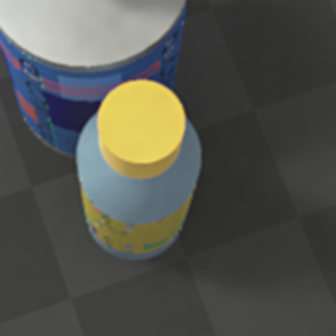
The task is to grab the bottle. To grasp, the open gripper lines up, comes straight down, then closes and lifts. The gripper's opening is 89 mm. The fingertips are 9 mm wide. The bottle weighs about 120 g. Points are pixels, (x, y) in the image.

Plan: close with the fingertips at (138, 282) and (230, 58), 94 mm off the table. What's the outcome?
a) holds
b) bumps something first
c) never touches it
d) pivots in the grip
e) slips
e
